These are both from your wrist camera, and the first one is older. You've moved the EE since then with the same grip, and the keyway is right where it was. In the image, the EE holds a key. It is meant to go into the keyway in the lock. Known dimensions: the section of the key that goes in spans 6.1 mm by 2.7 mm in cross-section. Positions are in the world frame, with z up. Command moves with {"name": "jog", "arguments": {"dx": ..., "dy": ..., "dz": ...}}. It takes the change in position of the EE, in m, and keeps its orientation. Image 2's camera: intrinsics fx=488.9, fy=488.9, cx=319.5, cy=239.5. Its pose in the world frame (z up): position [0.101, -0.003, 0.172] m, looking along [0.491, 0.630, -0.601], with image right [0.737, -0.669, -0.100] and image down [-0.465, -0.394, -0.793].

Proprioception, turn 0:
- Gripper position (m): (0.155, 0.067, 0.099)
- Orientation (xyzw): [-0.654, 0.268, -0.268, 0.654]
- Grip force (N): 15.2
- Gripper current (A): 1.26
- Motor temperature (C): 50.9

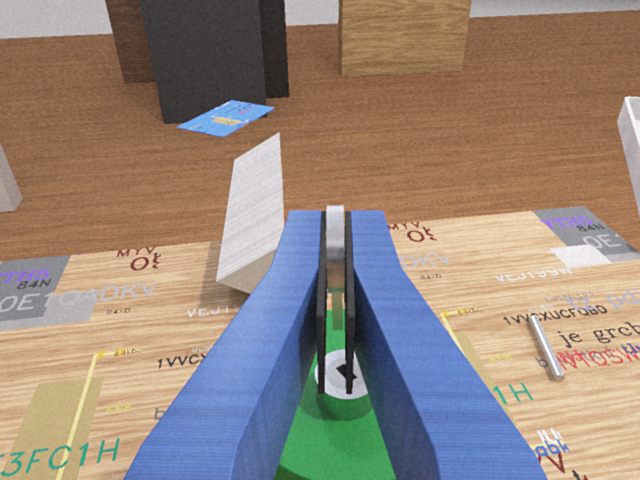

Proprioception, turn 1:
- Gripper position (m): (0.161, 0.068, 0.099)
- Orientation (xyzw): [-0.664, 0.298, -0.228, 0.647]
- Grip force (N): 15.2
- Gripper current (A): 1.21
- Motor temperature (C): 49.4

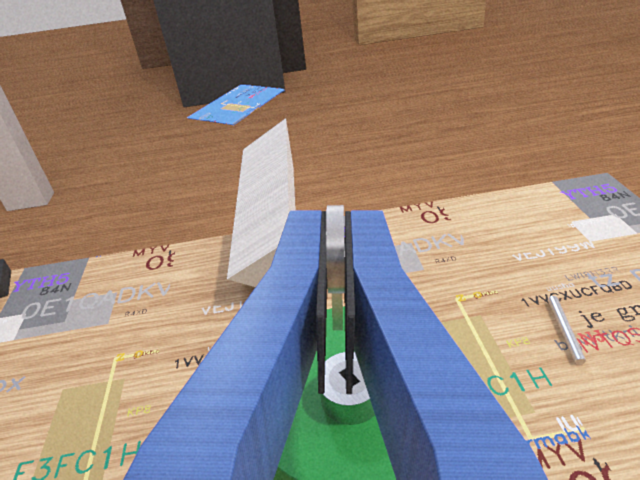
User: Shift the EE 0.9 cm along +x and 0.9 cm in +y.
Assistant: {"name": "jog", "arguments": {"dx": 0.009, "dy": 0.009, "dz": 0.000}}
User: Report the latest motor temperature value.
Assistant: 49.4 C
